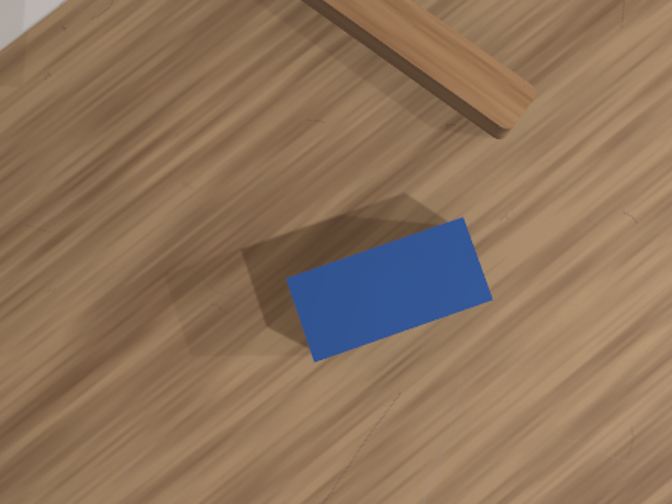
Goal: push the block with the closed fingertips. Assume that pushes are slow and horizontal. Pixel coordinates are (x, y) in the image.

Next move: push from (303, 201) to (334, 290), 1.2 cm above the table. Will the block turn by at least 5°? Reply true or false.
true
